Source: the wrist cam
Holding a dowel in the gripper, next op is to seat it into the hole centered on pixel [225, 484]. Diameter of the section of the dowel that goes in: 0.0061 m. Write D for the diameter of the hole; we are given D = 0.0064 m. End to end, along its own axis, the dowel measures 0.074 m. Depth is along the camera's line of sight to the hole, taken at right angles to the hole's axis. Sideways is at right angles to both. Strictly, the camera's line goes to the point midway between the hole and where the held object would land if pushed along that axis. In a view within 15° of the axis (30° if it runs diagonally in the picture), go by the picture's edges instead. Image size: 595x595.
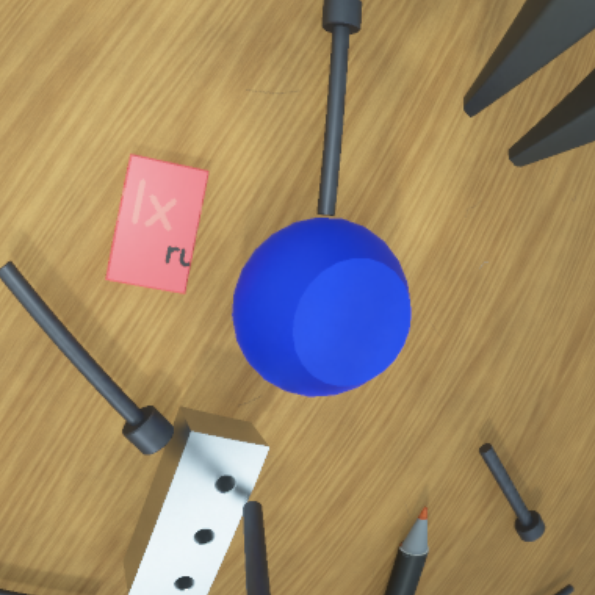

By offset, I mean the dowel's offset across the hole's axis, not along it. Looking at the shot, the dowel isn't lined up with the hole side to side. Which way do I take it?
Left
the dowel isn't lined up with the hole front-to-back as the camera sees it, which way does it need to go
forward, toward the camera
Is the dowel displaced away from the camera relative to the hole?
Yes
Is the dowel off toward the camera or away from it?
away
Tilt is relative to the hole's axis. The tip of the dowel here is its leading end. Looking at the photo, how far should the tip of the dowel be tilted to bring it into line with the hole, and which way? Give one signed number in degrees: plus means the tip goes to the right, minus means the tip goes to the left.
-15°
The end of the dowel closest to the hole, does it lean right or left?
It leans right.
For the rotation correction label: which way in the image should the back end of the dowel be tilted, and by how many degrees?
Right, 15°
